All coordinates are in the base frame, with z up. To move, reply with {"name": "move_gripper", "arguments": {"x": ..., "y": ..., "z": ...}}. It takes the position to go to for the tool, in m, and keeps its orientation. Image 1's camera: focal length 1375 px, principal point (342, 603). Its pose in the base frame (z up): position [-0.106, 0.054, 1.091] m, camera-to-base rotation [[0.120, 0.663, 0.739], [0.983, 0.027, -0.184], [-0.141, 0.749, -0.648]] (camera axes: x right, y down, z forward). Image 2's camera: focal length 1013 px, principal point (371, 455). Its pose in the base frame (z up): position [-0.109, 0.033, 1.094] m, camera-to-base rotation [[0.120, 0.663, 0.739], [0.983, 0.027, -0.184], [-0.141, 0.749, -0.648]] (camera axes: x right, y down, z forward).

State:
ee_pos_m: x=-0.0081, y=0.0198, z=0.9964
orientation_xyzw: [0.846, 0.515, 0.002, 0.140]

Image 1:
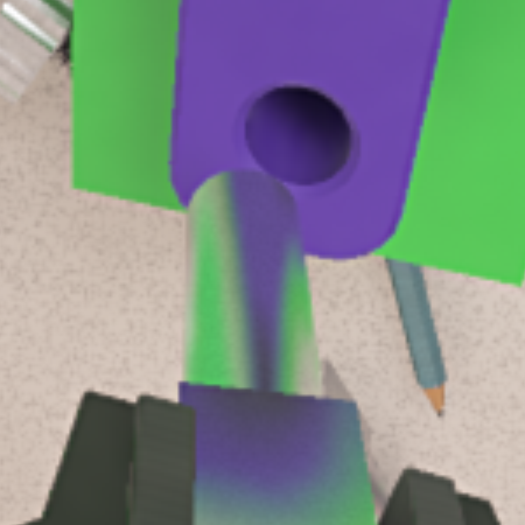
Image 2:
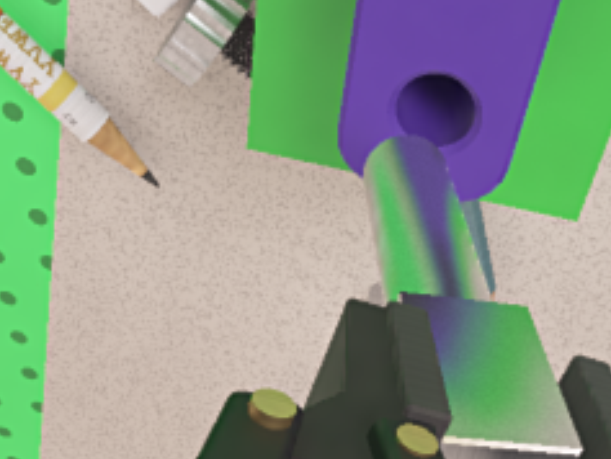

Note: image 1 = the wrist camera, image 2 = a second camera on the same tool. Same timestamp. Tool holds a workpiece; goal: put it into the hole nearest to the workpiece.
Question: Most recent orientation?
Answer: [0.846, 0.515, 0.002, 0.140]
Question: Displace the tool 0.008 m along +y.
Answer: {"name": "move_gripper", "arguments": {"x": -0.0081, "y": 0.0278, "z": 0.9964}}
